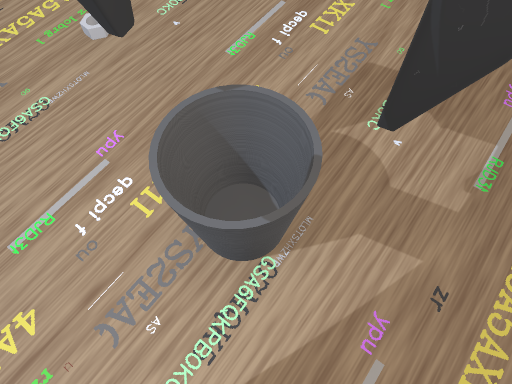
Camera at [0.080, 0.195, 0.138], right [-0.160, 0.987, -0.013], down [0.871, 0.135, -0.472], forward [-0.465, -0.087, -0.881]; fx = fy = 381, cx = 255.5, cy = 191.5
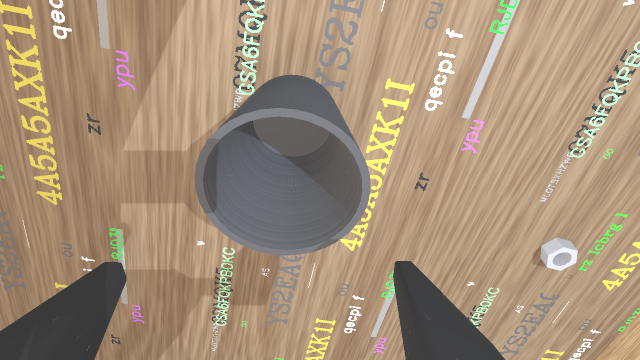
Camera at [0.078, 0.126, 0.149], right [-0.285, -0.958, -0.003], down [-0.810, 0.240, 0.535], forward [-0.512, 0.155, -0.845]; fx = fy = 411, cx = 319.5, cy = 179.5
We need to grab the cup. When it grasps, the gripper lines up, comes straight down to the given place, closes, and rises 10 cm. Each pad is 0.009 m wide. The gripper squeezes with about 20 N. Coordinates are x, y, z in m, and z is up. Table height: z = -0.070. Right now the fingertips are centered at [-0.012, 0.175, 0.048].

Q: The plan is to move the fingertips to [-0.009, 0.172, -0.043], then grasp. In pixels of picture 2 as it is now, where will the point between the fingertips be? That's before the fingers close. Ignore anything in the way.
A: [285, 139]

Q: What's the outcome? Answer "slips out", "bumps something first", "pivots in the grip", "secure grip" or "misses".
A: secure grip
